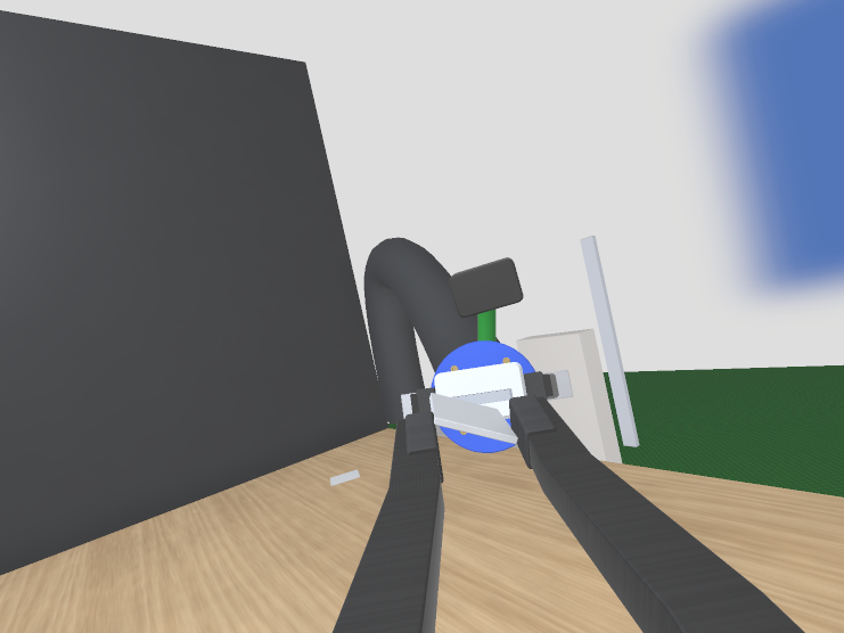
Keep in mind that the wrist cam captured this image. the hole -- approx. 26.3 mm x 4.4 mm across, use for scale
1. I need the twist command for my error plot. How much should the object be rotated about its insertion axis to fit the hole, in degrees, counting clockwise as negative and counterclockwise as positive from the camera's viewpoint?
23°

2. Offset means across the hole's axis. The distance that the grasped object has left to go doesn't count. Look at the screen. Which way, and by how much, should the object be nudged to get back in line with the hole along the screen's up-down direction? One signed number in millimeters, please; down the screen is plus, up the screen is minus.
-1.8 mm

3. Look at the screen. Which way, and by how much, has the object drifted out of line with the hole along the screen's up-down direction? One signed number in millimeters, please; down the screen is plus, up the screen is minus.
+1.8 mm

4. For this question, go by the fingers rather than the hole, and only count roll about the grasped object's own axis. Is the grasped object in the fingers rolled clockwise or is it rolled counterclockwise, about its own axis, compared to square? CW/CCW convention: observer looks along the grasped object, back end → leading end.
Clockwise

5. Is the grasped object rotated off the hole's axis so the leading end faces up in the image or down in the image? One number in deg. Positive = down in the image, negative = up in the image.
-13

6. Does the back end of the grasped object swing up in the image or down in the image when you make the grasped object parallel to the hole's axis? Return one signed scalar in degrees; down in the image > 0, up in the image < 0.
-13

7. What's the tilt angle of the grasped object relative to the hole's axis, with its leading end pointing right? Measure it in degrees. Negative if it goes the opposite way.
-7

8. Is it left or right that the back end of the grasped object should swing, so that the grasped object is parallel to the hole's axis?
Left
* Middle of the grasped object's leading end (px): (463, 403)
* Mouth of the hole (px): (480, 398)
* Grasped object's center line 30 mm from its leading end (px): (475, 429)
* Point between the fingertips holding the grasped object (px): (472, 421)
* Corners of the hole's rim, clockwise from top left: (447, 397), (511, 388), (513, 399), (448, 408)
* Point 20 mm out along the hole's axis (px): (480, 398)
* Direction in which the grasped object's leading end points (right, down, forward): [-0.06, -0.07, 1.00]

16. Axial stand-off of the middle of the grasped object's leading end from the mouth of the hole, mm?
Can't tell exactly from nearly end-on: roughly 17 to 36 mm. A side view would settle it.
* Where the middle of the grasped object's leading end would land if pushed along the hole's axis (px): (464, 403)
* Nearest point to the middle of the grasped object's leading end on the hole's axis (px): (481, 398)
